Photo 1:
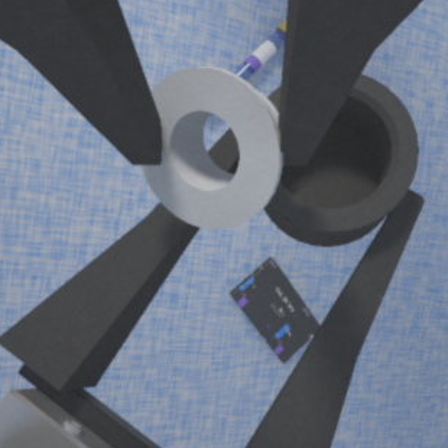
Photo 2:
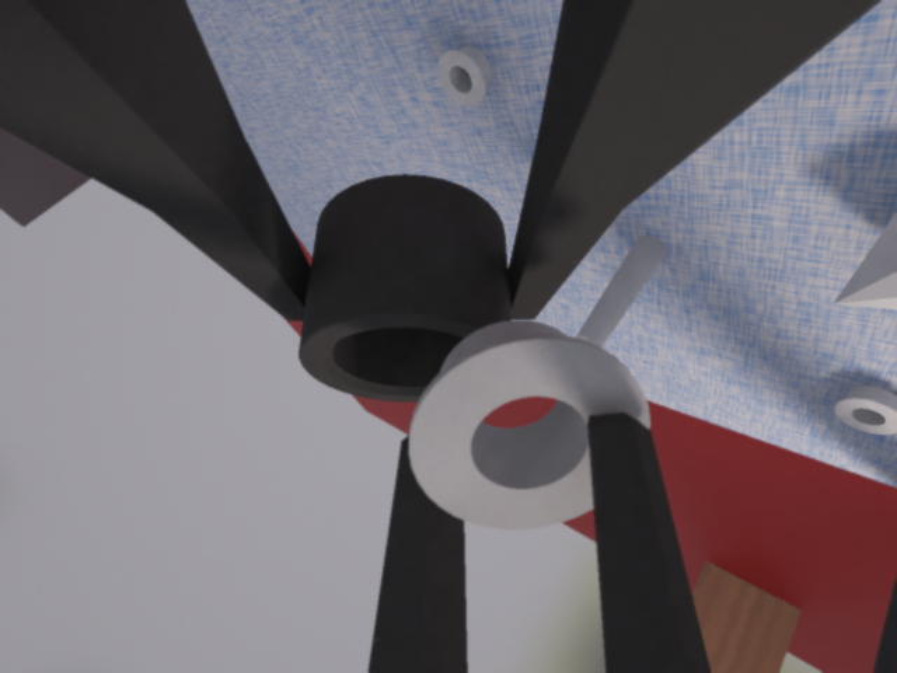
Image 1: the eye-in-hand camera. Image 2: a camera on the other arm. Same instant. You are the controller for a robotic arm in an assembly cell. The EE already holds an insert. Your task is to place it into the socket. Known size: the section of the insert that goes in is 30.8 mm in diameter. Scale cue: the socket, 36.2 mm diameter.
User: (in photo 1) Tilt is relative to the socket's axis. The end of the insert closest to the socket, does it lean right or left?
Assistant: It leans right.
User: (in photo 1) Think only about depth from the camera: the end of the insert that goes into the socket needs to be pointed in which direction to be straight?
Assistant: Toward the camera
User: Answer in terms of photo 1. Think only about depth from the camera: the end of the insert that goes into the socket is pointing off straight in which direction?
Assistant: Away from the camera
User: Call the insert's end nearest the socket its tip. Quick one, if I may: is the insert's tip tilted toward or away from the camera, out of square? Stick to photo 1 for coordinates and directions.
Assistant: Away
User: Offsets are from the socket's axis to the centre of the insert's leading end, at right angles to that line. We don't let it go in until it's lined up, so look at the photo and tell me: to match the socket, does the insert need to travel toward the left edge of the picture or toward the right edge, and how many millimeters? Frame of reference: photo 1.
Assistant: Toward the right edge, 27.3 mm
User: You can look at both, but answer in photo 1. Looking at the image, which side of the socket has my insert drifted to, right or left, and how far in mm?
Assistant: Left, 27.3 mm
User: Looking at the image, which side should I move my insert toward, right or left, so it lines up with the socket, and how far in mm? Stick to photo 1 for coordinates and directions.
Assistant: Right, 27.3 mm
